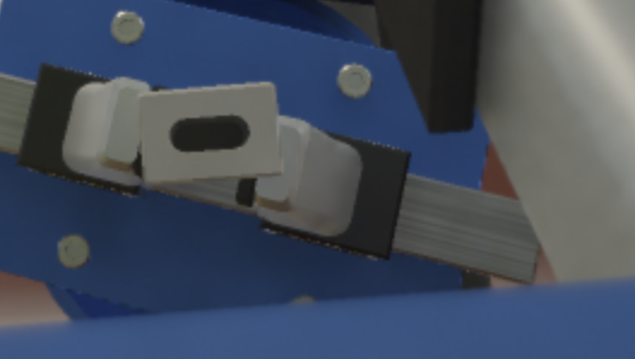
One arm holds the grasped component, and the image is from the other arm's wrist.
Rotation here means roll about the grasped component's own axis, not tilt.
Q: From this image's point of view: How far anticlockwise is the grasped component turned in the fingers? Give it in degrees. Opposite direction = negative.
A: 19
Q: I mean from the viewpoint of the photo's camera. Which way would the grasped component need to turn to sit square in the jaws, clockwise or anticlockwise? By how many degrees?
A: clockwise, 19°
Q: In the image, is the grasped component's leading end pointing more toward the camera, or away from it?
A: toward
